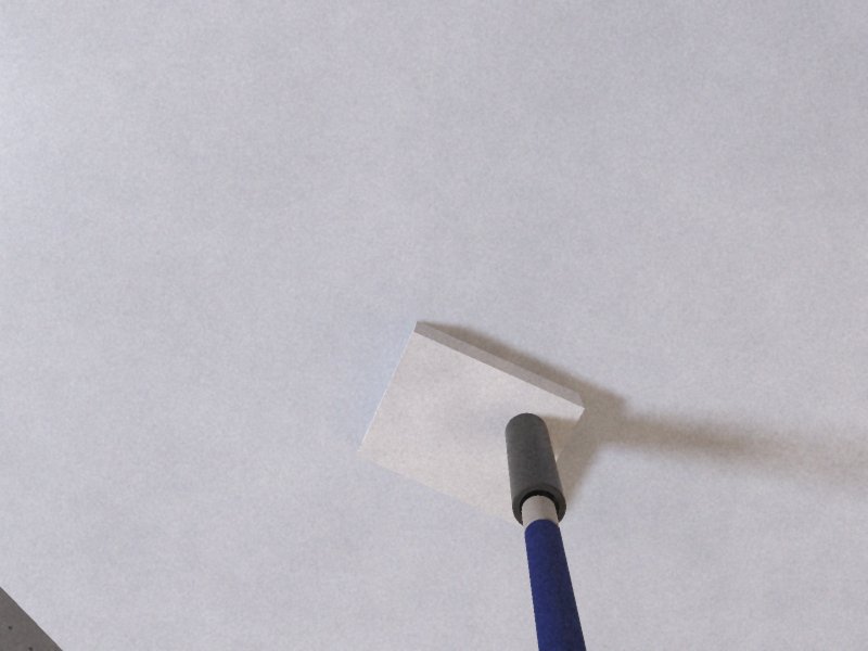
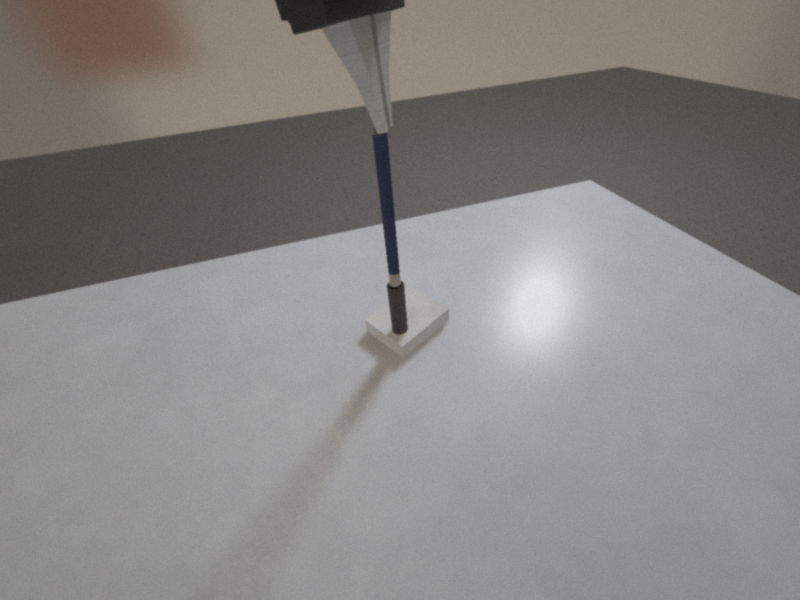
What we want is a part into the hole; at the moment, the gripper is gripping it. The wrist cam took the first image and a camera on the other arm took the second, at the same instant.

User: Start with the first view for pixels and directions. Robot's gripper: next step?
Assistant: It's lined up and straight, so push it straight in.
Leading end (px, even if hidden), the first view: [538, 508]
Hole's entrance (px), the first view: [539, 507]
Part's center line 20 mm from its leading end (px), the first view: [546, 556]
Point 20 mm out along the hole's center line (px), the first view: [547, 555]
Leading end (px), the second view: [395, 284]
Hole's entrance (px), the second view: [395, 284]
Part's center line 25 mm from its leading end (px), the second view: [392, 255]
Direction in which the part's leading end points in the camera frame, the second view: [0.07, 0.74, 0.66]
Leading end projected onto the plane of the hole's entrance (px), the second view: [395, 284]
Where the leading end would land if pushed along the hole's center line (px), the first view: [538, 508]
